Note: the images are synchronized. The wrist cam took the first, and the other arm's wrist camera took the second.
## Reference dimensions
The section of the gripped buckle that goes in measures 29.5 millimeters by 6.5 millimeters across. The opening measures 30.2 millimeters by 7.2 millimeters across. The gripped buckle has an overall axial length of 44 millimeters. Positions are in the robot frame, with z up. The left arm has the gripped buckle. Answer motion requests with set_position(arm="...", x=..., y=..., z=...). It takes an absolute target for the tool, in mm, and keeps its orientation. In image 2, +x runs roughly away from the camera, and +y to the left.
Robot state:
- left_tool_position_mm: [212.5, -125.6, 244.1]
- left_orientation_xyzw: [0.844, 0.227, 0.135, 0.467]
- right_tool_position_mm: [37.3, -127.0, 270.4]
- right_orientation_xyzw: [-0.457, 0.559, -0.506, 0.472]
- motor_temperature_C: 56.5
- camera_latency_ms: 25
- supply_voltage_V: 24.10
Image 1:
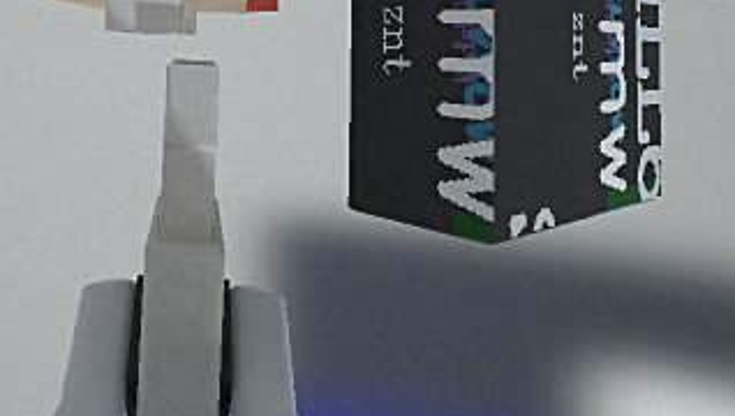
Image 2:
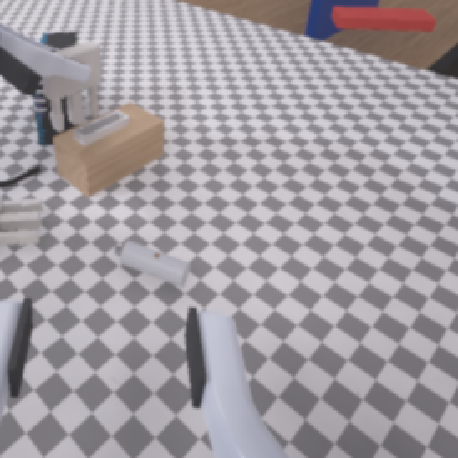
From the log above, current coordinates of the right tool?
[37.3, -127.0, 270.4]
